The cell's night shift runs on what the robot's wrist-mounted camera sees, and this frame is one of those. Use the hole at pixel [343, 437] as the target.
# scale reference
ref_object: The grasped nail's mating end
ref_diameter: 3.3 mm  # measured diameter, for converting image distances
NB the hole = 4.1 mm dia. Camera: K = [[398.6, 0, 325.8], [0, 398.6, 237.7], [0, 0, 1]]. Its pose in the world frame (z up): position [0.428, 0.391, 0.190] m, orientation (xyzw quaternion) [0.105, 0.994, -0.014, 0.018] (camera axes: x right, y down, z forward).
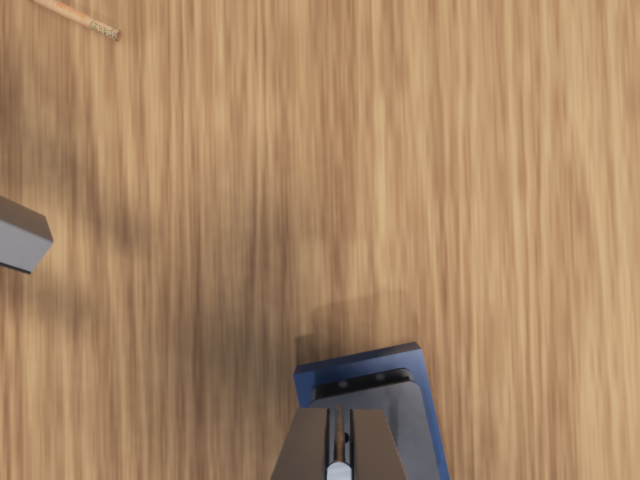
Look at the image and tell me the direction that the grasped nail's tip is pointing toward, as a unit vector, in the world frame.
[0.00, 0.00, -1.00]

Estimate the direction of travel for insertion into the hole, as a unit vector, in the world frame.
[0.00, 0.00, -1.00]

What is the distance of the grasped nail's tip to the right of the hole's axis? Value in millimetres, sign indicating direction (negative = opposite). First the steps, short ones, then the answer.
Tip at (339, 404), hole at (343, 437)
Gap along the axis ≈ 6.0 mm
Pushed straight in, it lands at (339, 398)
Its miss has a component of 4.1 px left
Scale that way ≈ 2.55 px/mm
Offset = 4.1 / 2.55 = 1.6 mm
Final answer: -1.6

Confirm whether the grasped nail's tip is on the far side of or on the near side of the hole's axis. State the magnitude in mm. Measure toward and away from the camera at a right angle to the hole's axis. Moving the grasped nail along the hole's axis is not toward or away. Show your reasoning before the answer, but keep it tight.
Tip at (339, 404), hole at (343, 437)
Gap along the axis ≈ 6.0 mm
Pushed straight in, it lands at (339, 398)
Its miss has a component of 39.7 px to the near side
Scale that way ≈ 2.58 px/mm
Offset = 39.7 / 2.58 = 15.4 mm
Final answer: Near side, 15.4 mm

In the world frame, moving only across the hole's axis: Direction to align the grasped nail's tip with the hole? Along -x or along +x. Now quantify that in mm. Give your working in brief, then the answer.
Move right ≈ 1.6 mm, along [-0.98, 0.21, 0.00]
Move to the far side ≈ 15.4 mm, along [0.21, 0.98, 0.00]
x: 1.6 × -0.98 + 15.4 × 0.21 = 1.7 mm
Final answer: +x, 1.7 mm

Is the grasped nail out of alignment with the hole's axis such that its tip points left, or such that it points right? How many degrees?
0°

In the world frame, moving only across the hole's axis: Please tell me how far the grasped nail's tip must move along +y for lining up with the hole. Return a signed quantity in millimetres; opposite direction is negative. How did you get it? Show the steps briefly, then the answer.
Move right ≈ 1.6 mm, along [-0.98, 0.21, 0.00]
Move to the far side ≈ 15.4 mm, along [0.21, 0.98, 0.00]
y: 1.6 × 0.21 + 15.4 × 0.98 = 15.4 mm
Final answer: 15.4

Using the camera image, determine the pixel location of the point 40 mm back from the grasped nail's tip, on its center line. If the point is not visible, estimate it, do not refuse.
(339, 460)

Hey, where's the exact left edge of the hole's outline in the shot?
(338, 437)

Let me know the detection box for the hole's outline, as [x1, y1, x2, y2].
[338, 432, 349, 443]

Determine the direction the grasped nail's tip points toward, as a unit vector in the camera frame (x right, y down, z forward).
[0.04, 0.02, 1.00]
